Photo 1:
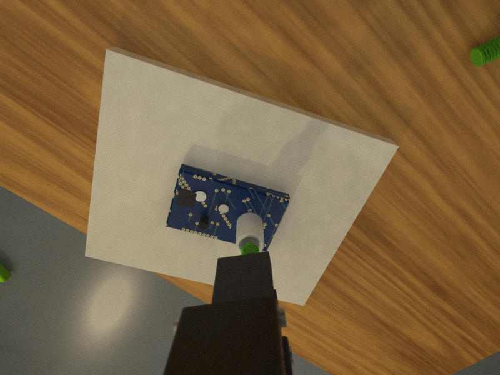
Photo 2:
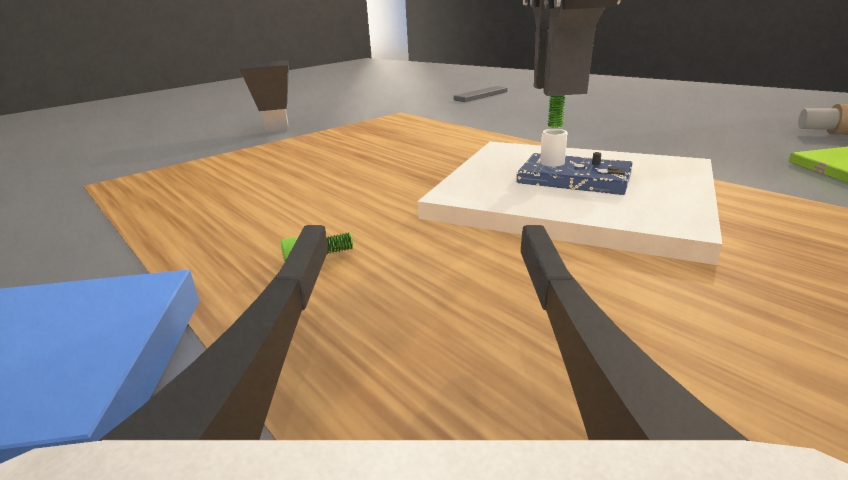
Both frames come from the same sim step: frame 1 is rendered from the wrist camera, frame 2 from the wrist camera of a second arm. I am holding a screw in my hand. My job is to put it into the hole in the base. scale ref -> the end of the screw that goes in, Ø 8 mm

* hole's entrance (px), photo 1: [250, 245]
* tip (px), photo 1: [250, 249]
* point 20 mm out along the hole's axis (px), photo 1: [250, 278]
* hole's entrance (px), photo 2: [554, 131]
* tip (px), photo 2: [555, 126]
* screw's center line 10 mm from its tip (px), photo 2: [556, 106]
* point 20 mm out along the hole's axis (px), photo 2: [557, 92]
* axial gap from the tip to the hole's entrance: 2.9 mm
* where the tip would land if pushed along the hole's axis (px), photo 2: [554, 131]
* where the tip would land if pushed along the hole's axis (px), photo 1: [250, 245]
